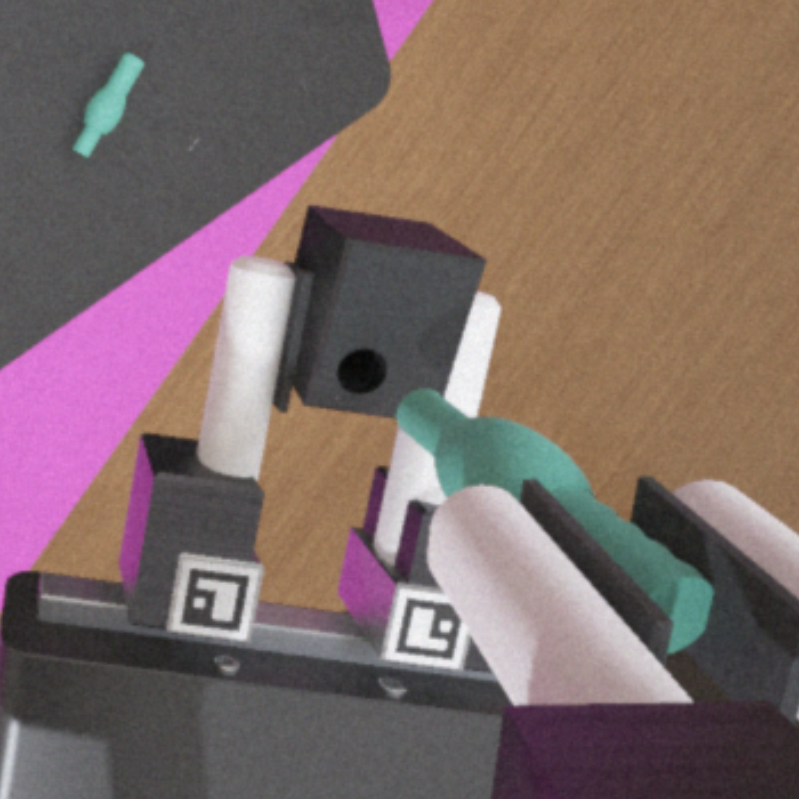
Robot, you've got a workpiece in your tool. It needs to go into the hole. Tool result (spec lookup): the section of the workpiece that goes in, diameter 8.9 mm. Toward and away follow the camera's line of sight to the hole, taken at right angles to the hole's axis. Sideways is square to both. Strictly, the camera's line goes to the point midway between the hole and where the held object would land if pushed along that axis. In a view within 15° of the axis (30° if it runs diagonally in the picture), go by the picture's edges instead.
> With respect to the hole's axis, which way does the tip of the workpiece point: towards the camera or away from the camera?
towards
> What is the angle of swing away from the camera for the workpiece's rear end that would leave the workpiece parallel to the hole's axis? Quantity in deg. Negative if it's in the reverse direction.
-7
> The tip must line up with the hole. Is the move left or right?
left
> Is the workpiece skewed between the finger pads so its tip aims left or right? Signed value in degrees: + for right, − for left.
-11
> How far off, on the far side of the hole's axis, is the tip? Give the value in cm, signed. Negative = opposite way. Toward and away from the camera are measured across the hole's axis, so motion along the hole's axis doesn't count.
0.6
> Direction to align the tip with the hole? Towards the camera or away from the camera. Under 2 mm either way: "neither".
towards
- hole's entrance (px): (362, 371)
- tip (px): (418, 411)
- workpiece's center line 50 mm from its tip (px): (652, 598)
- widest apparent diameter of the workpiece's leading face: 49 px
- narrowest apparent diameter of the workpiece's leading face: 39 px
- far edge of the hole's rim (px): (376, 389)
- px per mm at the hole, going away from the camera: 4.9
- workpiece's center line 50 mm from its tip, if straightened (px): (576, 600)
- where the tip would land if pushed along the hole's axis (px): (396, 383)
